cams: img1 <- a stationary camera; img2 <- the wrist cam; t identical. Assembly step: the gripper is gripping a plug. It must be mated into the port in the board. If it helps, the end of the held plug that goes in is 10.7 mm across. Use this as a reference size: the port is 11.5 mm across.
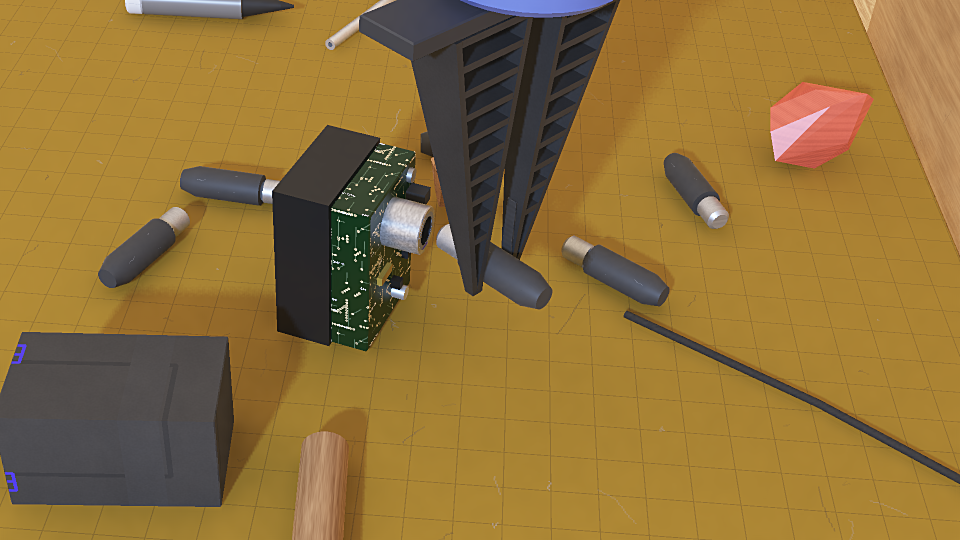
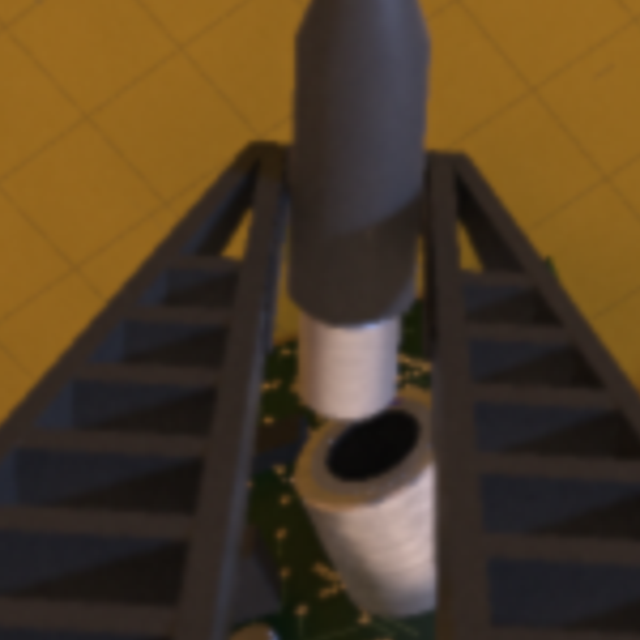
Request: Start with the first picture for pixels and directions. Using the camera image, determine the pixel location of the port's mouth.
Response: x=426, y=230

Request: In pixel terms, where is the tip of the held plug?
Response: x=443, y=233

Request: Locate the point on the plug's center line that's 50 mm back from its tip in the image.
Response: x=543, y=297

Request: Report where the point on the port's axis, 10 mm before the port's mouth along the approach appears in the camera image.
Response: x=451, y=237

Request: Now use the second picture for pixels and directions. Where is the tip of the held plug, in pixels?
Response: x=345, y=399

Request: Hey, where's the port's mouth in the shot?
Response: x=373, y=445

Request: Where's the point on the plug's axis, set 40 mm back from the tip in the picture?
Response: x=361, y=67

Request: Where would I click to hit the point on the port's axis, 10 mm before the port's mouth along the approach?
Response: x=339, y=373

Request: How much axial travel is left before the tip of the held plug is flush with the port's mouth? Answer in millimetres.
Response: 7 mm

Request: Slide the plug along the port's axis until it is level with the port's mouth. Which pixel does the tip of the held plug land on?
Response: x=367, y=447

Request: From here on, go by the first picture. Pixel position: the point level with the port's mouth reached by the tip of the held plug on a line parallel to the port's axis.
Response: x=427, y=229

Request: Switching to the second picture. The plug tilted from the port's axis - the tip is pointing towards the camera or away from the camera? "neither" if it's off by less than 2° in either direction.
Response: Away

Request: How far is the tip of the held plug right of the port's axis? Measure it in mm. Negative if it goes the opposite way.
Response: -1

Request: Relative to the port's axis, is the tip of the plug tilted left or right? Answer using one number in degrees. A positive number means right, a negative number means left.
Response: -23

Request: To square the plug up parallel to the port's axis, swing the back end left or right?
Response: Left
